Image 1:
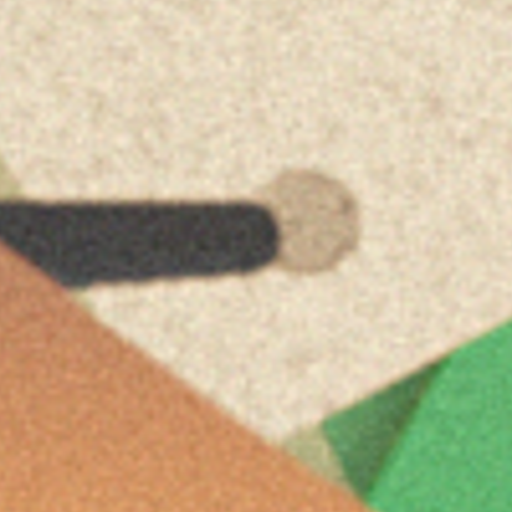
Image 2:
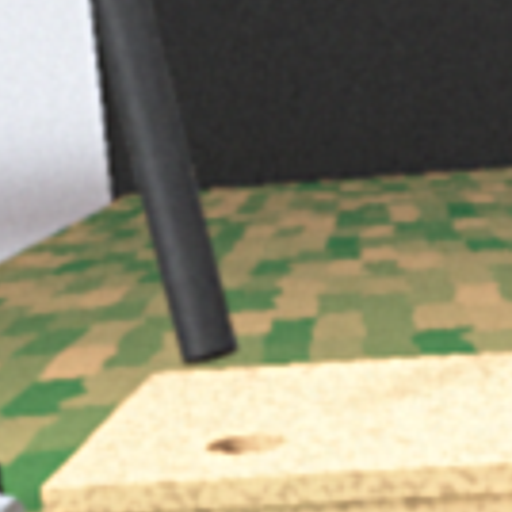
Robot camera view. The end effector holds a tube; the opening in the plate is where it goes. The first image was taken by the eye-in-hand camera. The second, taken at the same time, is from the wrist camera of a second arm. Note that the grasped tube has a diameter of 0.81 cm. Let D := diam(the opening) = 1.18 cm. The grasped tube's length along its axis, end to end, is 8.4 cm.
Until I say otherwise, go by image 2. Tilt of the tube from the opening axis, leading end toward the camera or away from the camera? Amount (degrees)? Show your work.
If it were straight, the tube would be seen about 81° from end-on
It's seen about 99° from end-on
Its back end leans 99 - 81 = 18° away from the camera, so its leading end points toward the camera
Answer: toward, 18 deg
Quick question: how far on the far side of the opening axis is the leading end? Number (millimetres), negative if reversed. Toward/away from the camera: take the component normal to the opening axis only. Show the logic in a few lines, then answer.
Leading end at [211, 357], opening at [247, 443]
Gap along the axis ≈ 11.9 mm
Pushed straight in, it lands at [219, 440]
Its miss has a component of 5.8 px away from the camera
Scale that way ≈ 1.56 px/mm
Offset = 5.8 / 1.56 = 3.7 mm
Answer: 3.7
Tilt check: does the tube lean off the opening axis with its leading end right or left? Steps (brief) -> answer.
Leading end at [211, 357]
30 mm back along its center line: [158, 150]
If it were straight, that would be at [189, 136]
The difference has a component of 33.8 px left
At about 7.34 px/mm, that's 33.8 / 7.34 = 4.6 mm
Its back end leans asin(4.6 / 30) = 9° that way, so its leading end points right
Answer: right
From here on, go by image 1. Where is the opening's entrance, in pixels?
[305, 222]
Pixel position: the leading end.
[245, 237]
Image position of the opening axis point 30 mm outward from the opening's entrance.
[289, 275]
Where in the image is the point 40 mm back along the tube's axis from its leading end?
[56, 245]
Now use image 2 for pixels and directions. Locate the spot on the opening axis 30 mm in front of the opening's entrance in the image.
[227, 226]
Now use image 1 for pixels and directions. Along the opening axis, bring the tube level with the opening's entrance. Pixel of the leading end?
[253, 218]
